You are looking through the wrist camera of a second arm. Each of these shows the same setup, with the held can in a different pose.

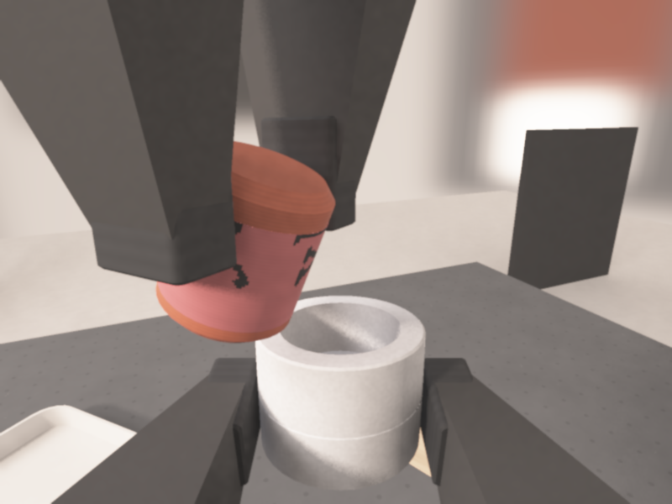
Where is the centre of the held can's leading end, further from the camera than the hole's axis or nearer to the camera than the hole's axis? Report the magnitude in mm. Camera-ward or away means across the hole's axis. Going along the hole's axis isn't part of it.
8.3 mm nearer
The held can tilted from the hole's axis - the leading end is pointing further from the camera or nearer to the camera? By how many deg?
13° further
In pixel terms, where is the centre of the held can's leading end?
x=224, y=306
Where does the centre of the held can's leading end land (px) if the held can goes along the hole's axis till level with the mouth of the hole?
x=228, y=352

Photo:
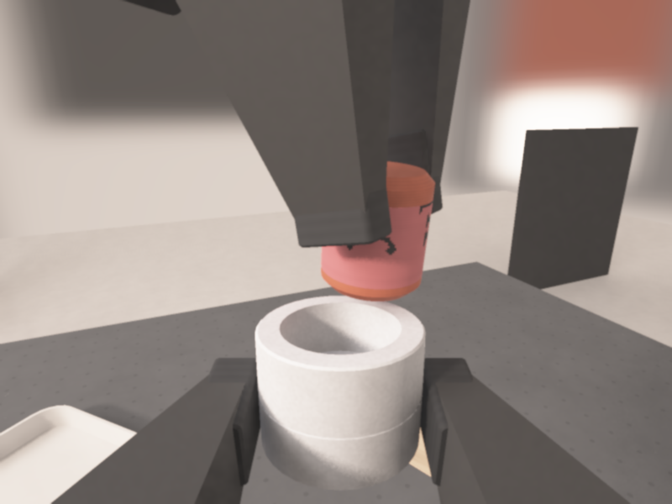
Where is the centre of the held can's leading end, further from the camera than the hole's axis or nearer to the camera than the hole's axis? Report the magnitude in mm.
12.4 mm further
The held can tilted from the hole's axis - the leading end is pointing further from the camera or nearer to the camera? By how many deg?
7° further
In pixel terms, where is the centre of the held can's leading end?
x=369, y=282
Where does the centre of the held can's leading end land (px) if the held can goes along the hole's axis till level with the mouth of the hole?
x=369, y=302

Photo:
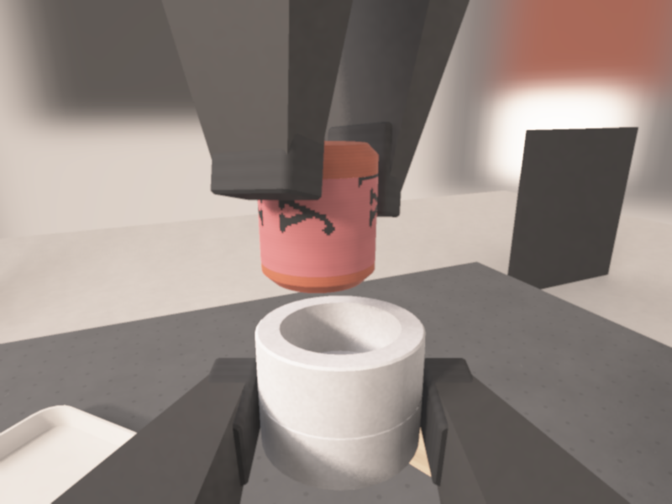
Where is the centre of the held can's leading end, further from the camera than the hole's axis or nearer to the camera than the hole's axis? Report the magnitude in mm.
2.5 mm further
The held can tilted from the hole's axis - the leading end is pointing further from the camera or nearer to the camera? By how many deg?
2° further
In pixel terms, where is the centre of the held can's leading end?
x=318, y=275
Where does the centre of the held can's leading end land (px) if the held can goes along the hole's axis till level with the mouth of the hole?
x=319, y=320

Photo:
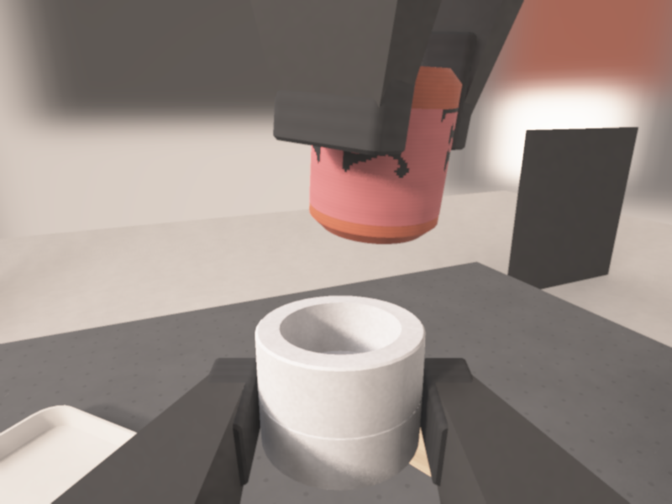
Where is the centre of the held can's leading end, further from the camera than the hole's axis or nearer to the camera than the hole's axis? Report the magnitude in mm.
4.3 mm nearer
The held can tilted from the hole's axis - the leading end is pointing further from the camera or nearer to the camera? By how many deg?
10° further
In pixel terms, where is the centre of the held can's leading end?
x=372, y=223
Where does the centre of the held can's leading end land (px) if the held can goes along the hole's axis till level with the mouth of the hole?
x=369, y=335

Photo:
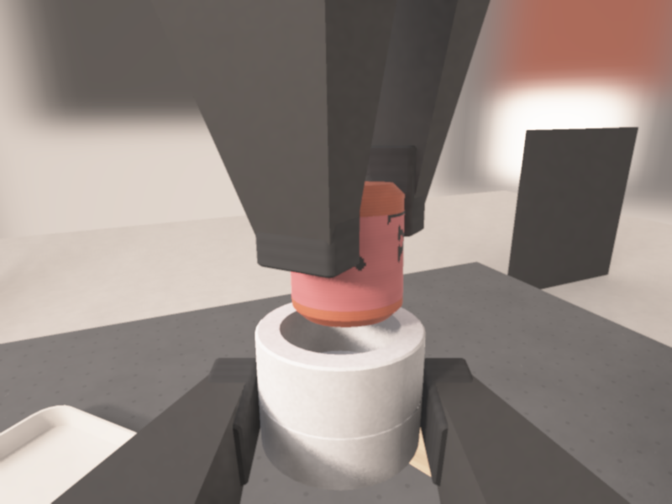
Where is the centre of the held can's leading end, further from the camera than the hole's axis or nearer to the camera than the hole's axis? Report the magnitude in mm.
2.6 mm further
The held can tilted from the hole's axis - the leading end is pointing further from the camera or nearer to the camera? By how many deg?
3° nearer
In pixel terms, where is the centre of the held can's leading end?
x=347, y=310
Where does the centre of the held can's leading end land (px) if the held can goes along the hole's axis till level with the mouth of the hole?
x=347, y=319
